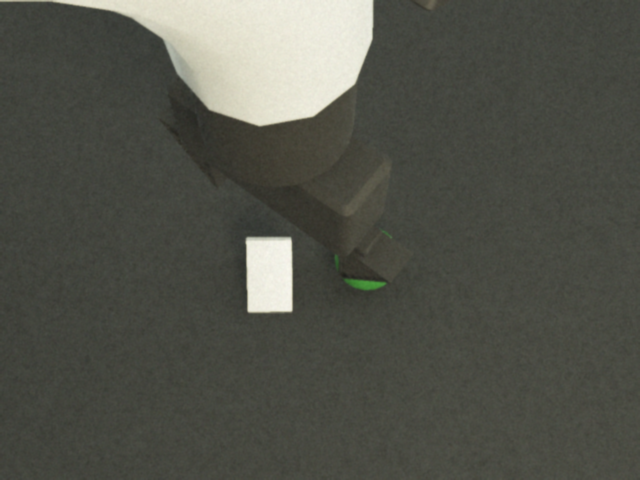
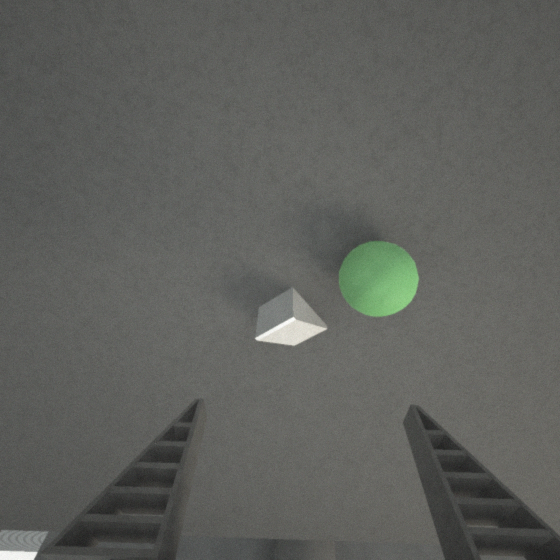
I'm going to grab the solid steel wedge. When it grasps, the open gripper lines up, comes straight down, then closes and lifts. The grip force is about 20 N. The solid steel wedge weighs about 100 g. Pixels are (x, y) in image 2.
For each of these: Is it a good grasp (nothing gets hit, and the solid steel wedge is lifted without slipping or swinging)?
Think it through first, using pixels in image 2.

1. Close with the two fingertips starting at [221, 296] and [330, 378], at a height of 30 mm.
Way in: clear.
Between the pads: nothing. They close 5 mm short of it.
Answer: No
